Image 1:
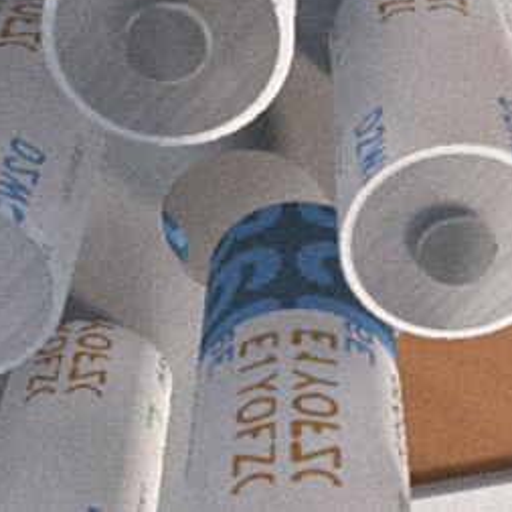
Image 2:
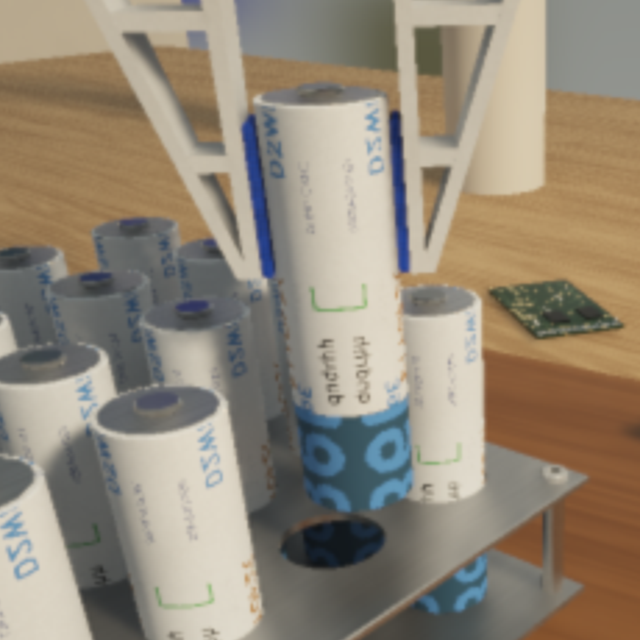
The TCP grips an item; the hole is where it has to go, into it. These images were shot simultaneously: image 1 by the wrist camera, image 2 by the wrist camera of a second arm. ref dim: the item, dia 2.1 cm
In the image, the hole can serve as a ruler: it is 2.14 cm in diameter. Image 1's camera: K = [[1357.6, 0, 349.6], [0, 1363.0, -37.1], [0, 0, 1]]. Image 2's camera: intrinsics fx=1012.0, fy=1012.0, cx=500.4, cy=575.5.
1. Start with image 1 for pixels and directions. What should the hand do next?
Move the item 6.5 mm left and 1.1 mm to the far side. Then slide it straight in.
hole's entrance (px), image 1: x=246, y=224
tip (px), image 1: x=298, y=276
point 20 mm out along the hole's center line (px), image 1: x=239, y=328
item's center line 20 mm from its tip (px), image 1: x=297, y=395
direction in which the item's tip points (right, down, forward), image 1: [-0.03, -0.39, 0.92]
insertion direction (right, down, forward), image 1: [-0.03, -0.39, 0.92]
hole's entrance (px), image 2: x=332, y=540
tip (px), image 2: x=360, y=486
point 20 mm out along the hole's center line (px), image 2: x=321, y=450
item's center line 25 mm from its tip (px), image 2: x=347, y=365
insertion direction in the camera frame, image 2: [0.01, 0.83, 0.55]
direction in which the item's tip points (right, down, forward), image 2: [0.01, 0.83, 0.55]
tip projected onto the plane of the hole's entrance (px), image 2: x=365, y=537
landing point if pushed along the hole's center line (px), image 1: x=298, y=219
